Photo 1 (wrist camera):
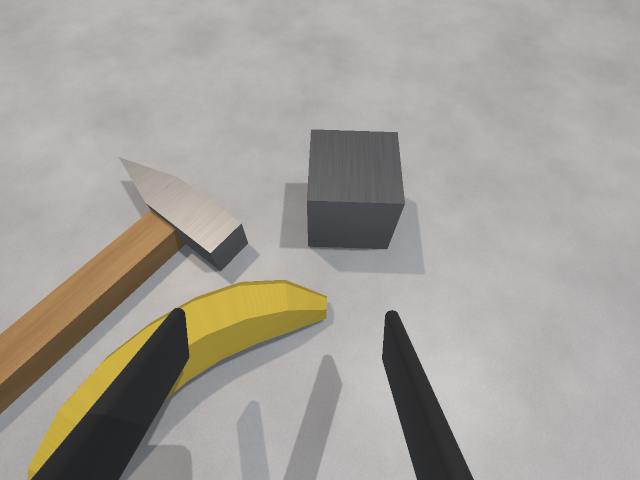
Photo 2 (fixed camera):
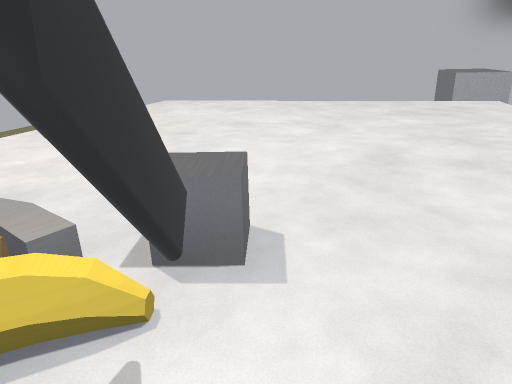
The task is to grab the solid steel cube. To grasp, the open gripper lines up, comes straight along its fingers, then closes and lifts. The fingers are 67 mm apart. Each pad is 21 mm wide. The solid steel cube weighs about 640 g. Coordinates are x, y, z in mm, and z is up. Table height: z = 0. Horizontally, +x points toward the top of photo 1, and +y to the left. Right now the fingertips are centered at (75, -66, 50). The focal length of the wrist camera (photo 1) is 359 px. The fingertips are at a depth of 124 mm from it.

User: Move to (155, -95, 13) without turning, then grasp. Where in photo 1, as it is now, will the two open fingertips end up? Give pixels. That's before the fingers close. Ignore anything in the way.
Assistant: (287, 204) and (411, 205)

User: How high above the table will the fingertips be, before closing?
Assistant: 13 mm

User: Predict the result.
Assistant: It's held firmly, and lifts cleanly.

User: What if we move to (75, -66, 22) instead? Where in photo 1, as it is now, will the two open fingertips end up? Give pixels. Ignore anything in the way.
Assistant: (209, 351) and (371, 352)

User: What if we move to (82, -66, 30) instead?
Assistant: (206, 330) and (373, 332)

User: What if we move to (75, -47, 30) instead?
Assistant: (154, 346) and (325, 348)

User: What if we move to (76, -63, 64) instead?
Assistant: (163, 320) and (379, 322)

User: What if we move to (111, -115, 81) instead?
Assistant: (331, 196) and (541, 199)

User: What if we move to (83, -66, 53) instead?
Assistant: (189, 309) and (382, 311)

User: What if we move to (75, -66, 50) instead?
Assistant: (188, 333) and (382, 335)

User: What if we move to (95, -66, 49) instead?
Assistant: (198, 280) and (378, 283)
